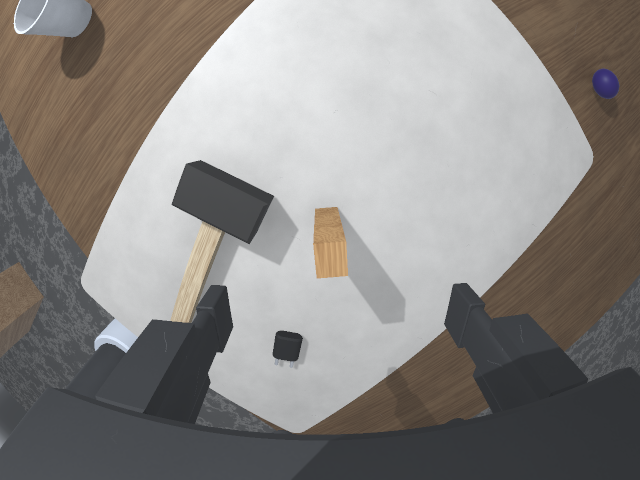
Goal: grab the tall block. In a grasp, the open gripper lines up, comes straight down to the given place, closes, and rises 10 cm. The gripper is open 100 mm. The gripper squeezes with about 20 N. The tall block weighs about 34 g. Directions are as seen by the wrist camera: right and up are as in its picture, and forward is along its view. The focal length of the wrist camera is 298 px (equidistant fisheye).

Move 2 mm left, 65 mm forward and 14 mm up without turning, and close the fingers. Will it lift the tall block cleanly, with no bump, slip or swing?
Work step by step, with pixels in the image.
Open fingertips: [256, 265] and [406, 264]
Their height above the table: 108 mm
Way in: clear.
Between the pads: nothing. They close 8 mm short of it.
Answer: No

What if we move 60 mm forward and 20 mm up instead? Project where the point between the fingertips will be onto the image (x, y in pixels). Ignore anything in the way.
[335, 255]

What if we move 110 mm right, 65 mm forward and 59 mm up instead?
[484, 201]

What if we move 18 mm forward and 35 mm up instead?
[340, 231]

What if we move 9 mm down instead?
[341, 328]

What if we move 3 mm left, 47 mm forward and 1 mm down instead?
[331, 292]

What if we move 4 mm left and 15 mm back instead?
[333, 318]

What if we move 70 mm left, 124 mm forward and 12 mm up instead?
[250, 261]

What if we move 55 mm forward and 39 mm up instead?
[335, 225]
